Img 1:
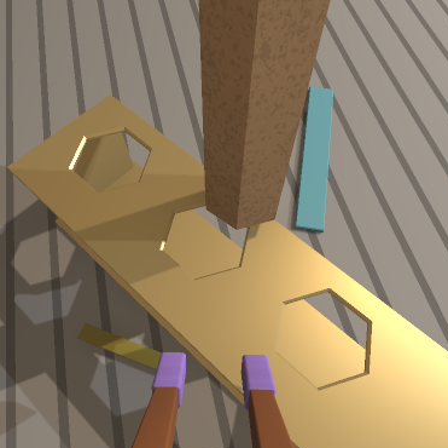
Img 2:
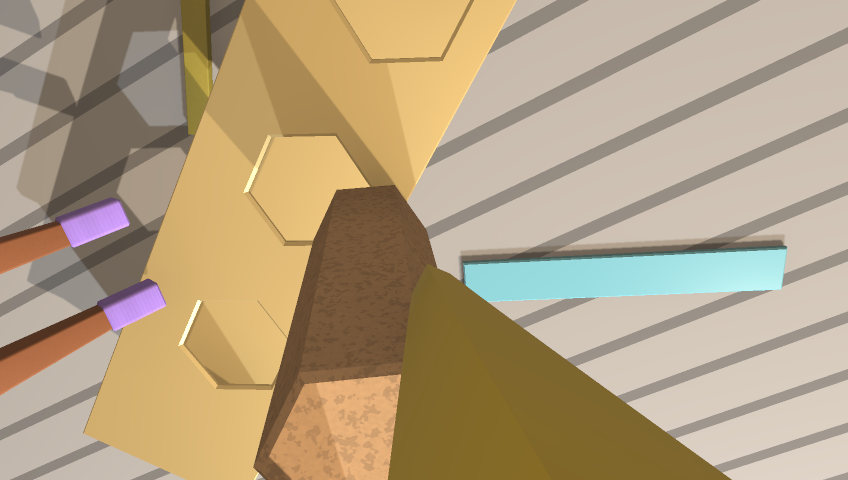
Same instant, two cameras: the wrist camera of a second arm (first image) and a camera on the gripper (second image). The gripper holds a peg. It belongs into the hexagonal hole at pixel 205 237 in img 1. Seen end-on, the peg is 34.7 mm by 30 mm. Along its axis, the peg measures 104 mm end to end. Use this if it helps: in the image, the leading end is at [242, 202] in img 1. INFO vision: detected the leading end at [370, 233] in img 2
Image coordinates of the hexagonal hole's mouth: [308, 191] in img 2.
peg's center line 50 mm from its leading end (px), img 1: [256, 78]
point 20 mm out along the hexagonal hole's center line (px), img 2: [290, 213]
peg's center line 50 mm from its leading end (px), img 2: [370, 302]
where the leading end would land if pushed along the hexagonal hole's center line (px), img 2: [372, 229]
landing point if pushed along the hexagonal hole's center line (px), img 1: [241, 207]

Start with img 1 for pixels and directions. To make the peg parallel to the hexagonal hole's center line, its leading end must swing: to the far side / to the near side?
far side

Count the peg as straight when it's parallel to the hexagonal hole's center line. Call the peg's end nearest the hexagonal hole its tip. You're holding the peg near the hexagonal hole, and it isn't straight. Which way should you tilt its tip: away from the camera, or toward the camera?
away

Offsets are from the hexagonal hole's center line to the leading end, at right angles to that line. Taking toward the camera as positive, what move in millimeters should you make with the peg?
17 mm

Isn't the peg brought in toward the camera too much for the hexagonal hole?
No

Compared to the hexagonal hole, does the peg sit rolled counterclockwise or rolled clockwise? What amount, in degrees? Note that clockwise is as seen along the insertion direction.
counterclockwise, 1°

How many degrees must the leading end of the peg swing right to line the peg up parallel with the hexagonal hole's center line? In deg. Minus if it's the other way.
-1

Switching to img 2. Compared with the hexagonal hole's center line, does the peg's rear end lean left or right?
right
